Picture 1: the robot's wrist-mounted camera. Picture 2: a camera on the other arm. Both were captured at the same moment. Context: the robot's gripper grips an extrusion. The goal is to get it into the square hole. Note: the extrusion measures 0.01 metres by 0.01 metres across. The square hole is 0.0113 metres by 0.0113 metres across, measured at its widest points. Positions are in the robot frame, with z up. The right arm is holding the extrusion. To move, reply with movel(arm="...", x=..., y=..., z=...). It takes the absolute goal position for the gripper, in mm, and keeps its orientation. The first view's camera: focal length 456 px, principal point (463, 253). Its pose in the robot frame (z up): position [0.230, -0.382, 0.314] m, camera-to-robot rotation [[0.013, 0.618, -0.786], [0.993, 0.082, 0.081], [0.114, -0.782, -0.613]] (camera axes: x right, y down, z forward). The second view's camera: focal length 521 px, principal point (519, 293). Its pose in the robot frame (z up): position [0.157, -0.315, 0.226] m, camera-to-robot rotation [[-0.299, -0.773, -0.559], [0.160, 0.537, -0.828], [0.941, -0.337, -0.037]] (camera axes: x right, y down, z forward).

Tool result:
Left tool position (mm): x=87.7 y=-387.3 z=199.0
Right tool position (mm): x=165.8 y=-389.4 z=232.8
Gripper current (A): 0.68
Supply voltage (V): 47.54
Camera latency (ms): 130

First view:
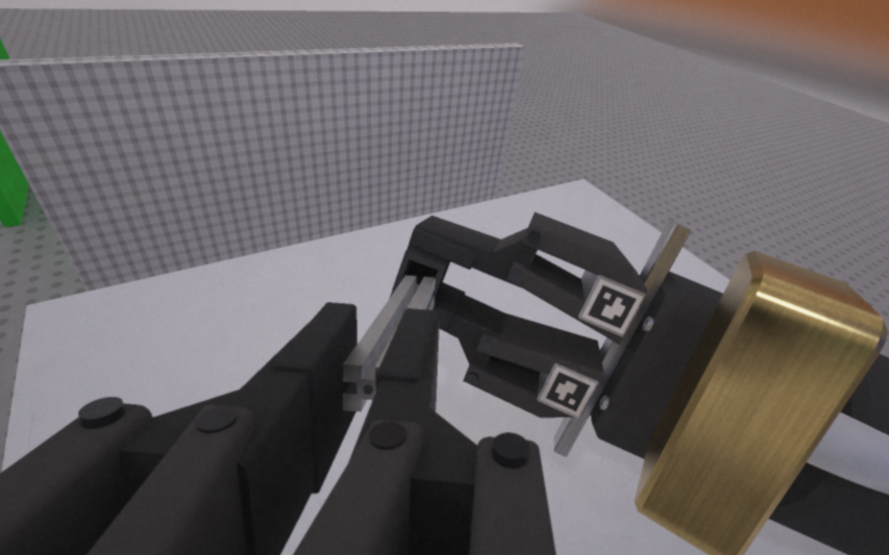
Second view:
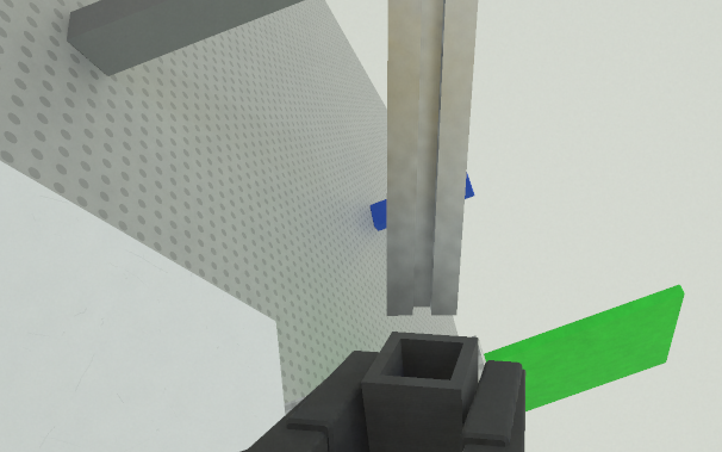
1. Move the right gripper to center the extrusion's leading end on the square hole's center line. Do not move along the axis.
movel(arm="right", x=165.6, y=-391.7, z=232.6)
